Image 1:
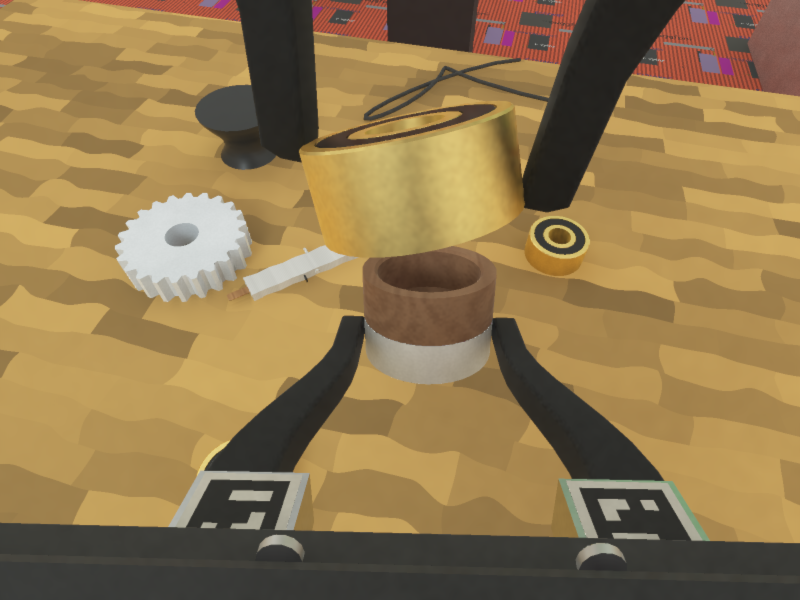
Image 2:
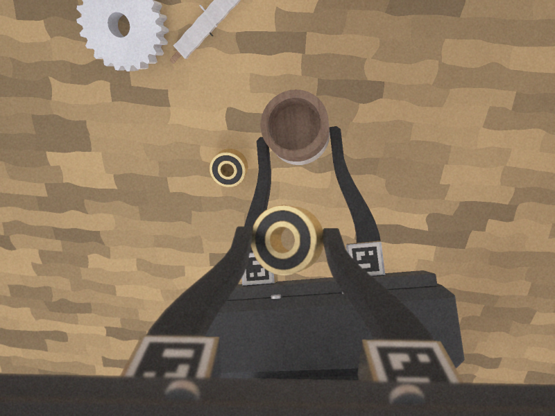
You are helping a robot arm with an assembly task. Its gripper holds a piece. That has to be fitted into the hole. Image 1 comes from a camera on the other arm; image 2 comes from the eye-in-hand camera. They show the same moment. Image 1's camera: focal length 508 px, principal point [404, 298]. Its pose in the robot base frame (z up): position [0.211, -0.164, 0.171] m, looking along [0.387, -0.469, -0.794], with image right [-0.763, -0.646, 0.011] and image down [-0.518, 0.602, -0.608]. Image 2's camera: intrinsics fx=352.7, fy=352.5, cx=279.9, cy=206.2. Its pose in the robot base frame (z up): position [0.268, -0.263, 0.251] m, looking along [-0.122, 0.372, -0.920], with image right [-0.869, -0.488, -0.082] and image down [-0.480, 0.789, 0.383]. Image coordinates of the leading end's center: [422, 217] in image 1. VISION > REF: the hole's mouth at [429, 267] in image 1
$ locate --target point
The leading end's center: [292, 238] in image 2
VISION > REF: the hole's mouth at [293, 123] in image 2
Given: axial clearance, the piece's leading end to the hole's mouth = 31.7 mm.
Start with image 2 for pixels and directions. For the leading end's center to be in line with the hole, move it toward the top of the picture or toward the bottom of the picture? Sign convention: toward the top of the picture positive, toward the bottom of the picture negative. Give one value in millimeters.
55.9

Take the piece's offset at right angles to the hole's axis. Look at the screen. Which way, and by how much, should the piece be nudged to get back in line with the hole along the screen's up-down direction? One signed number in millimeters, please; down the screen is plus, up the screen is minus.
-55.9 mm

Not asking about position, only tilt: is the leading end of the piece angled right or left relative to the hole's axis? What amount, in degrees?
11° right
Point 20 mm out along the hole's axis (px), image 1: [430, 190]
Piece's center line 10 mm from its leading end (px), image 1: [407, 139]
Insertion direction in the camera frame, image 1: [0.00, 0.89, 0.46]
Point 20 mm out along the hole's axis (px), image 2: [288, 110]
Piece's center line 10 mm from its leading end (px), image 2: [283, 239]
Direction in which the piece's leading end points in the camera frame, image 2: [0.36, 0.05, 0.93]
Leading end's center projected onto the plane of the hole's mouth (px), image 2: [301, 235]
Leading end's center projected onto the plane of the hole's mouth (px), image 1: [419, 410]
